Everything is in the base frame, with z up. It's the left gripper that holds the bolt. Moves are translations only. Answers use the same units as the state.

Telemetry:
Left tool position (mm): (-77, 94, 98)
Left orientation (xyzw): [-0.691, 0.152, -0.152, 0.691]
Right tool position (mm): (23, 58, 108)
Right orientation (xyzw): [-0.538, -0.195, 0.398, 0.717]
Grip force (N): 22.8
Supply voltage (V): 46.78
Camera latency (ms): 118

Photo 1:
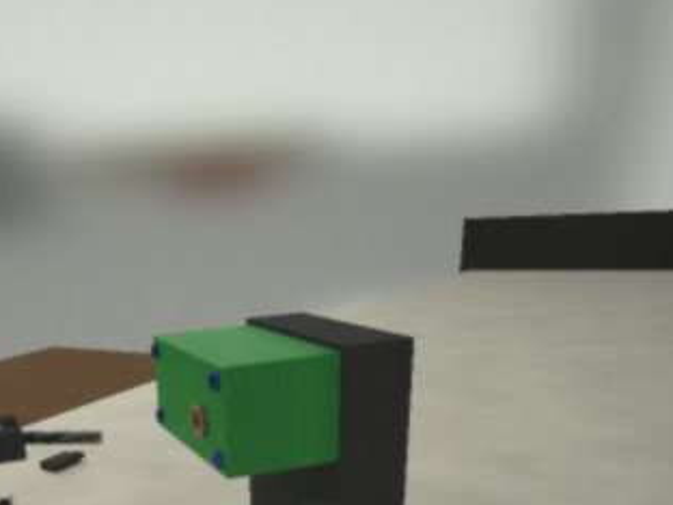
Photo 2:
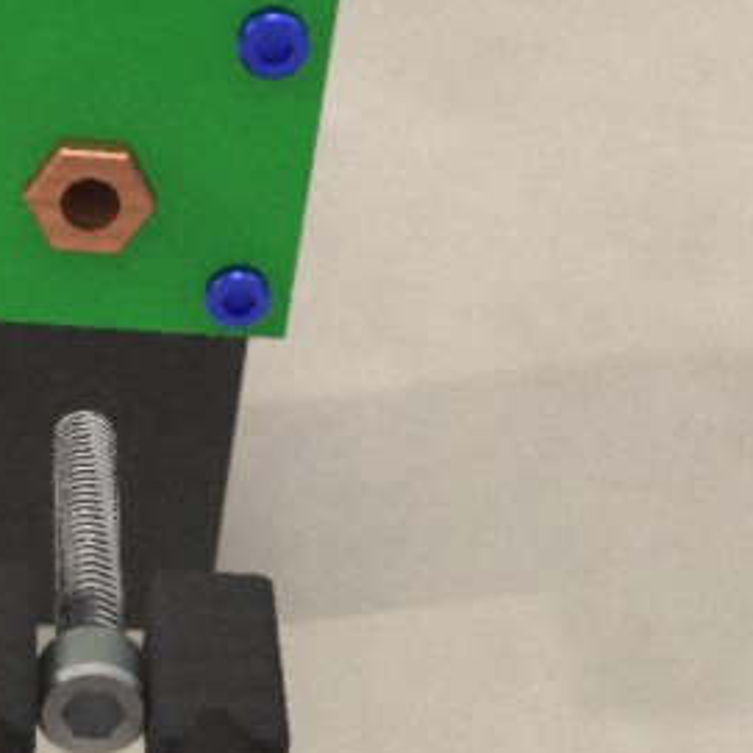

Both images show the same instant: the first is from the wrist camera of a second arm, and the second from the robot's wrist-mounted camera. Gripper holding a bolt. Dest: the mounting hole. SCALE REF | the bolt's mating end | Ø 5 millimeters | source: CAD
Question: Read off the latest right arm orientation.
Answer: [-0.538, -0.195, 0.398, 0.717]
